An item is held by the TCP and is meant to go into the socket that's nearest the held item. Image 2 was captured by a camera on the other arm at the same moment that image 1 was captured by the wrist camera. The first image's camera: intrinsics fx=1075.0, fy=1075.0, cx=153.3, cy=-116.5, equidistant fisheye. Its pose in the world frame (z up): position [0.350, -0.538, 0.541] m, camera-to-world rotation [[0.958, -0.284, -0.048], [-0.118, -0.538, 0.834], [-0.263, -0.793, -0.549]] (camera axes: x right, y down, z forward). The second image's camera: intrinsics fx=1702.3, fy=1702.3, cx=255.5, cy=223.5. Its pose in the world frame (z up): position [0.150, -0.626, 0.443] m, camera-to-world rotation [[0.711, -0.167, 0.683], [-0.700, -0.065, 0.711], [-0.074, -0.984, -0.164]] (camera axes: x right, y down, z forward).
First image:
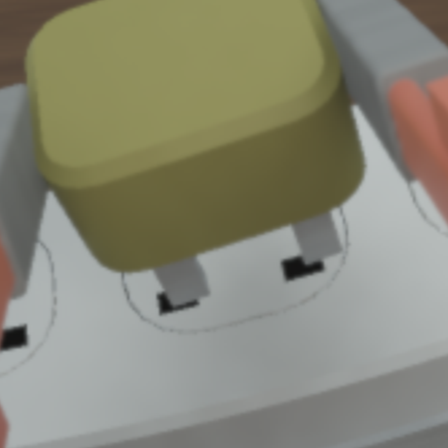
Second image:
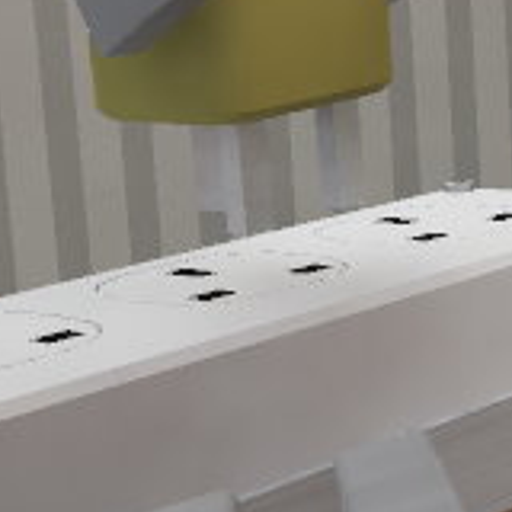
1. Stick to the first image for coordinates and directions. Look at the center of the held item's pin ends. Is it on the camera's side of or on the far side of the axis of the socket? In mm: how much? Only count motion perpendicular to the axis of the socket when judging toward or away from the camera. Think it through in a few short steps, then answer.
The first image: lower end at (243, 226), socket at (230, 240)
The second image: lower end at (256, 215), socket at (221, 276)
Let g be the gap along the axis, d the offset away from the first image's camera, and s the offset to the right in the first image
s ≈ 2.9 mm
In the first image it looks 1.3 mm out along the axis: 0.61 g + 0.79 d - 0.01 s = 1.3
In the second image it looks 9.6 mm out along the axis: 0.98 g + 0.13 d + 0.14 s = 9.6
Solving: g = 10.2 mm, d = -6.2 mm
Final answer: 6.2 mm to the camera's side

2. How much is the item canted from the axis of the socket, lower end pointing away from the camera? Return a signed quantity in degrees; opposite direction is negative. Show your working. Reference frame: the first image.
Lower end at (243, 226)
30 mm back along its center line: (195, 113)
If it were straight, that would be at (201, 108)
The difference has a component of 2.4 px towards the camera
At about 4.87 px/mm, that's 2.4 / 4.87 = 0.5 mm
Its upper end leans asin(0.5 / 30) = 1° that way, so its lower end points away from the camera
Final answer: 1

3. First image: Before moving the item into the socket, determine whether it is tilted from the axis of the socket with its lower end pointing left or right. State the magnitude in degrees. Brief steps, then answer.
Lower end at (243, 226)
30 mm back along its center line: (195, 113)
If it were straight, that would be at (201, 108)
The difference has a component of 7.3 px left
At about 6.87 px/mm, that's 7.3 / 6.87 = 1.1 mm
Its upper end leans asin(1.1 / 30) = 2° that way, so its lower end points right
Final answer: 2 deg right

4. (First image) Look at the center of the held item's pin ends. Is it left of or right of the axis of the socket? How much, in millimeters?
2.9 mm right

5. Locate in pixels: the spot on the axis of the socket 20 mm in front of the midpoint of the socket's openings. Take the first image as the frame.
(204, 171)

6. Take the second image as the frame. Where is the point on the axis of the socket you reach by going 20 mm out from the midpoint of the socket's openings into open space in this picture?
(212, 156)

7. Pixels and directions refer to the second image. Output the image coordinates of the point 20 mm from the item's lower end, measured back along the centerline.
(245, 93)

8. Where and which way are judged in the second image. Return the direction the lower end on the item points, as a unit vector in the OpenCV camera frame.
[0.08, 0.98, 0.20]

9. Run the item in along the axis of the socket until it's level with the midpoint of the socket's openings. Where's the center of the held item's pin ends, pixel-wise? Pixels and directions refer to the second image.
(260, 275)

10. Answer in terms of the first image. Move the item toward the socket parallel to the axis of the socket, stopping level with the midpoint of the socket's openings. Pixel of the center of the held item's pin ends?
(255, 260)

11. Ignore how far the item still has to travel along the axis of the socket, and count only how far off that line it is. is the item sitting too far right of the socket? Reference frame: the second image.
yes

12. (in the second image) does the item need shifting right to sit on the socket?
no

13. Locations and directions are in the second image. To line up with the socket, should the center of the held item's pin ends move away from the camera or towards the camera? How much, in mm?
1.7 mm away

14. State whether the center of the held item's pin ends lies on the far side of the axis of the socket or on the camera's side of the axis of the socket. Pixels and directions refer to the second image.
camera's side
